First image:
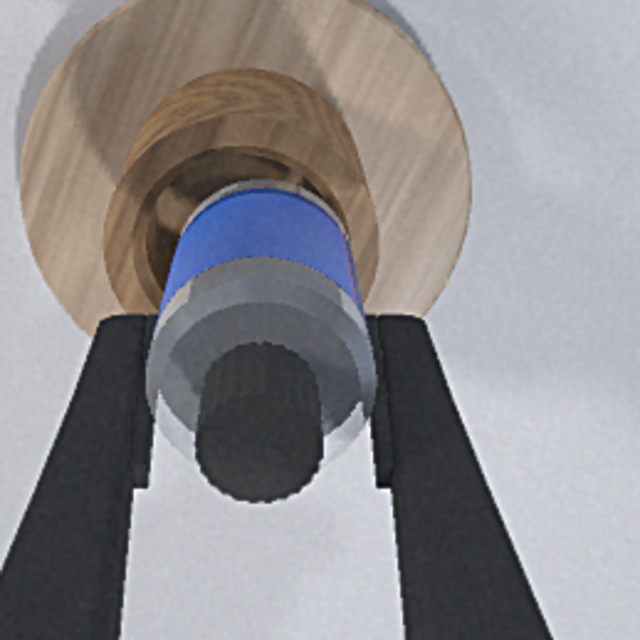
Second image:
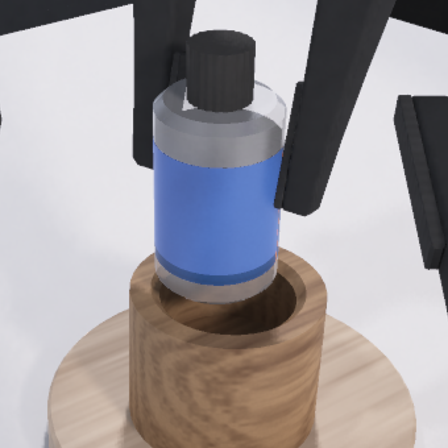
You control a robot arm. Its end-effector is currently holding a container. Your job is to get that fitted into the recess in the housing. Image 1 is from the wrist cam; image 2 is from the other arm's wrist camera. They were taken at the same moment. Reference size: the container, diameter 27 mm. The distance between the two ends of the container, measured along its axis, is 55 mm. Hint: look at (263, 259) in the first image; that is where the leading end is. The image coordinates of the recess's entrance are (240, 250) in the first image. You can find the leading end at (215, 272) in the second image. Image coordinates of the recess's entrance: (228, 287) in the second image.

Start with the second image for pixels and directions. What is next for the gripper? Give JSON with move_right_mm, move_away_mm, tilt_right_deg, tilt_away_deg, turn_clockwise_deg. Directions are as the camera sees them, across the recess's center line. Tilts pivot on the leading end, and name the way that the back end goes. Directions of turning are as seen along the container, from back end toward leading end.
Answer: {"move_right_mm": 3.0, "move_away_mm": -2.2, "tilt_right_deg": 1, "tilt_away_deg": 3, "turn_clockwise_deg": 0}
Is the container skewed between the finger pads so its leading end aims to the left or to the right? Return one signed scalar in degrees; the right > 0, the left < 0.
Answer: -1
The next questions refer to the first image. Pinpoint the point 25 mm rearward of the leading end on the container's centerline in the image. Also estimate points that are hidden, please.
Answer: (262, 328)
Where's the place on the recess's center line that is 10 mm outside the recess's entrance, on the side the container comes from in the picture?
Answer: (239, 277)
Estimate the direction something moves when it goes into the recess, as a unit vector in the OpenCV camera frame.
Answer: [0.00, -0.50, 0.86]
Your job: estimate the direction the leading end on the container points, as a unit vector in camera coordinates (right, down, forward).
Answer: [0.01, -0.45, 0.89]
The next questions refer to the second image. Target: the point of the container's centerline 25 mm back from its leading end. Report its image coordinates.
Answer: (218, 175)
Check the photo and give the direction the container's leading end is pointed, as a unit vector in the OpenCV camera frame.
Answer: [-0.01, 0.88, 0.48]
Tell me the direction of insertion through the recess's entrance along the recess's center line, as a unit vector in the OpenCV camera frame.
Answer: [-0.03, 0.90, 0.43]
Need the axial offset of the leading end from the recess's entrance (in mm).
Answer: 2.4
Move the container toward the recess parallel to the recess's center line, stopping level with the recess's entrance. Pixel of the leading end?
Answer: (215, 281)
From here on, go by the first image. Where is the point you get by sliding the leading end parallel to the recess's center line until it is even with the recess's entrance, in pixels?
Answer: (264, 253)
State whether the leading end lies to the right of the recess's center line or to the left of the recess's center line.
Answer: Right
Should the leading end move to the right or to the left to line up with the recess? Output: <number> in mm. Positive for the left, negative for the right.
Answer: 3.6
